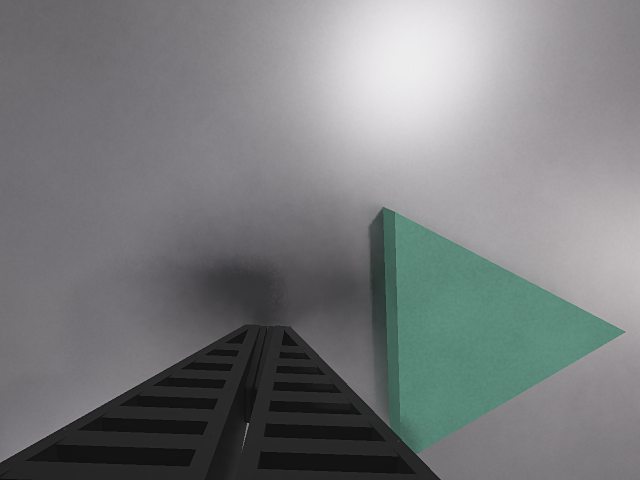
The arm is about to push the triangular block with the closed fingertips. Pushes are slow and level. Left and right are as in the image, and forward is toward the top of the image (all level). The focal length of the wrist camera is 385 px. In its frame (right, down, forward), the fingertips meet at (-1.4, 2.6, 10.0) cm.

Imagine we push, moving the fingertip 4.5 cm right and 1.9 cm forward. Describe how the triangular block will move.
It slides, and turns clockwise by about 30° (seen from above).
